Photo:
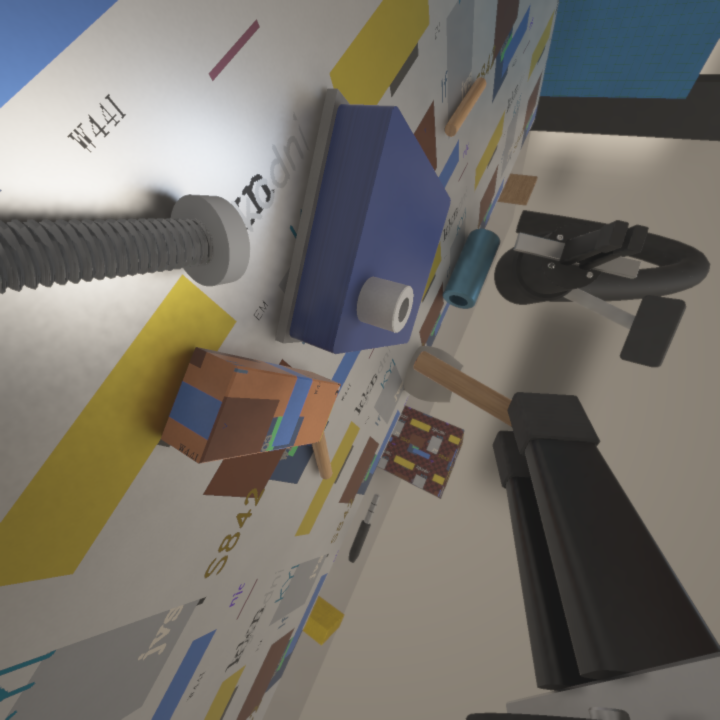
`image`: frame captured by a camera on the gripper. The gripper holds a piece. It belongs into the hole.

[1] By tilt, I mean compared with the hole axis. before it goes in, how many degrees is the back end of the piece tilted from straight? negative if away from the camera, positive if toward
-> -4°

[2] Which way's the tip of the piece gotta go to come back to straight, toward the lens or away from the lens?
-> Away

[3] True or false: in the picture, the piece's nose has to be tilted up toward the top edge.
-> False

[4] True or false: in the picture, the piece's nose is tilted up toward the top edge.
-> True

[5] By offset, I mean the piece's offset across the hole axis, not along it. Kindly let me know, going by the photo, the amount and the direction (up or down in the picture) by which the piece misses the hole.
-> Down, 15.0 mm

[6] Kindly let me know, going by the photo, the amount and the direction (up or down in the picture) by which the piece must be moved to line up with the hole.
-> Up, 15.0 mm

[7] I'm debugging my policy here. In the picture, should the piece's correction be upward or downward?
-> Upward
